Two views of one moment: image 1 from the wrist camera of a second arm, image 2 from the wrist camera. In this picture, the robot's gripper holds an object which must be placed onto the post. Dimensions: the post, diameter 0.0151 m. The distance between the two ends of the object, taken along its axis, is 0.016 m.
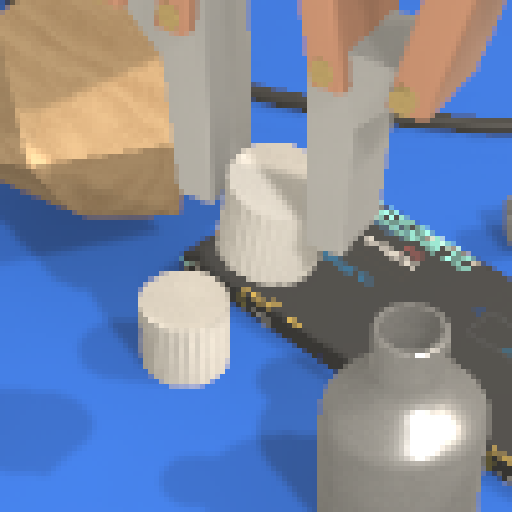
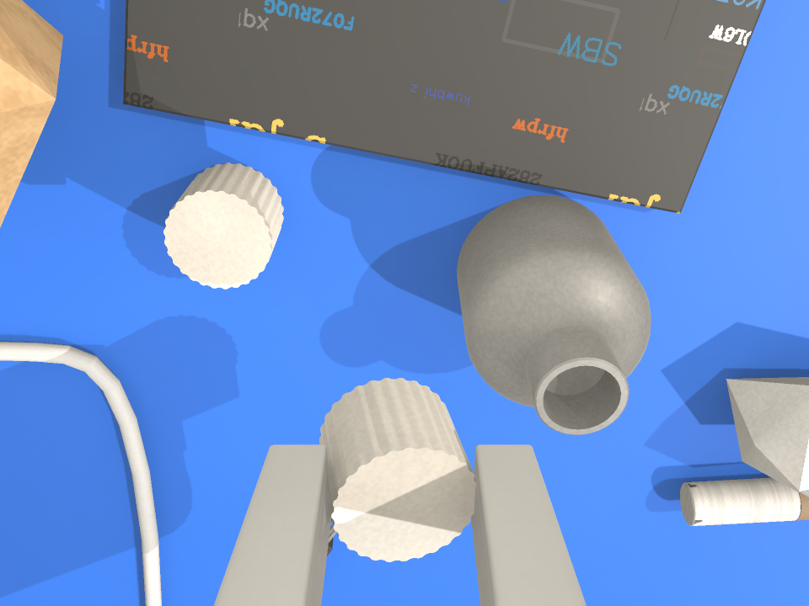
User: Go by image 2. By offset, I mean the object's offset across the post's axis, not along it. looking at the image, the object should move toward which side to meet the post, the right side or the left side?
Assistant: the right side
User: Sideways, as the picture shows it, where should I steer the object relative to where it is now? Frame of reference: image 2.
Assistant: Further right
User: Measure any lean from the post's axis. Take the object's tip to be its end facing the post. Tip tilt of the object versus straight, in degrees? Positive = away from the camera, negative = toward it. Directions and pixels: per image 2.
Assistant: -2°
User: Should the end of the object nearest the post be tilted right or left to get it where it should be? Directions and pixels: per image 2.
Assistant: right
